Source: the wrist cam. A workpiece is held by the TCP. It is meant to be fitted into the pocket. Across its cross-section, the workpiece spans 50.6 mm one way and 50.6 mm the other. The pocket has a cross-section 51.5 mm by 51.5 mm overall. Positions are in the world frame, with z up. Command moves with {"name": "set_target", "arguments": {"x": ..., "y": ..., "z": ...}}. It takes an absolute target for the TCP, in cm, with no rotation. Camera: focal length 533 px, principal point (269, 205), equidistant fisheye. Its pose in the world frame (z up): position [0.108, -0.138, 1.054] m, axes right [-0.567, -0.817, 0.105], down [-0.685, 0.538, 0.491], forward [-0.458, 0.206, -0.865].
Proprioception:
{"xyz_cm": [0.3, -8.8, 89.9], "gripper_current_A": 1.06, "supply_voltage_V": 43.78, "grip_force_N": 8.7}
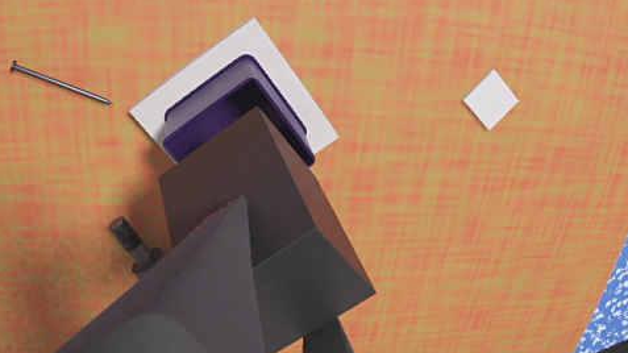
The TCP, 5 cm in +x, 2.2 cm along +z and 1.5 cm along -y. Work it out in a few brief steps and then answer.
Now at [0.3, -8.8, 89.9]
Move by [5.0, -1.5, 2.2]
x: 0.3 + 5.0 = 5.3
y: -8.8 - 1.5 = -10.3
z: 89.9 + 2.2 = 92.1
Answer: {"name": "set_target", "arguments": {"x": 5.3, "y": -10.3, "z": 92.1}}
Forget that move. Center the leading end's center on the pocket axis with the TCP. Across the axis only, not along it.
{"name": "set_target", "arguments": {"x": 0.2, "y": -8.9, "z": 89.9}}
